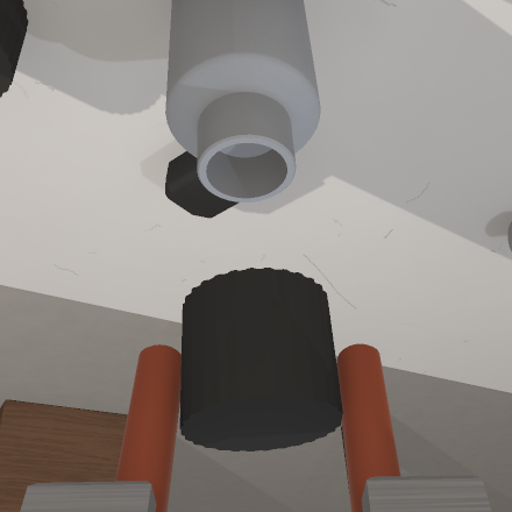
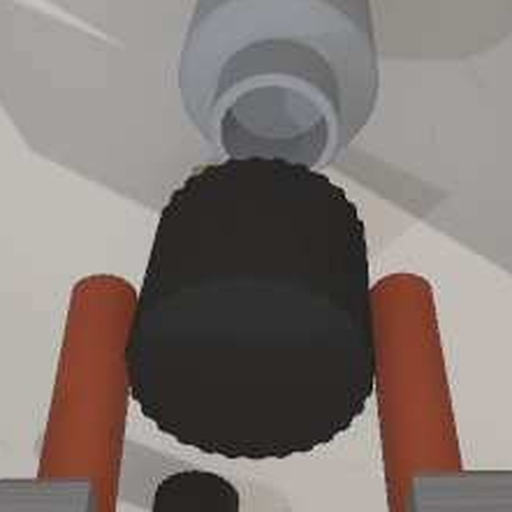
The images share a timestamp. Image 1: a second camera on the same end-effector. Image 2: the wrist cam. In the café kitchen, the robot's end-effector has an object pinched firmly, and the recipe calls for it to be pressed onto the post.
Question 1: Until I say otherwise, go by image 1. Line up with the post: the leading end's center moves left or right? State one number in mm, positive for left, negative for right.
0.4
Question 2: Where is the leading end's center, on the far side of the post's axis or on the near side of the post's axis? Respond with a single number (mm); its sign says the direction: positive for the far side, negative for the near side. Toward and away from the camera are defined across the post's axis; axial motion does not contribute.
2.8
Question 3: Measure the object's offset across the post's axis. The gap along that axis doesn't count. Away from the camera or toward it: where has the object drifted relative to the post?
Away from it
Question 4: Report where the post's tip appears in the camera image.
[247, 172]
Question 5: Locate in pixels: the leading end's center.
[256, 307]
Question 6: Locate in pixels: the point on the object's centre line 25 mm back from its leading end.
[262, 417]
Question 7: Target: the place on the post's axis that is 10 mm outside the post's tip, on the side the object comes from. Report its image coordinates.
[248, 202]
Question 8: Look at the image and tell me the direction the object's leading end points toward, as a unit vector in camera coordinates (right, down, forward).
[-0.09, -0.82, 0.57]
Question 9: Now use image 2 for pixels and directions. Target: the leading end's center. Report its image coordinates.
[261, 245]
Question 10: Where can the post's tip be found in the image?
[274, 133]
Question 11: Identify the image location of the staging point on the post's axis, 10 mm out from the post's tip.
[272, 162]
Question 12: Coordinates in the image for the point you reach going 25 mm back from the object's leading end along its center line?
[250, 363]
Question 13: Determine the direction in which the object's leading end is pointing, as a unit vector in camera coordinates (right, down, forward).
[0.01, -0.50, 0.87]
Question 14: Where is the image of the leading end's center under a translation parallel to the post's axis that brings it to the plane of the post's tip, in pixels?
[272, 121]
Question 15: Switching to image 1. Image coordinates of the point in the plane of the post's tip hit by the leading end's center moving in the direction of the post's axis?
[249, 179]
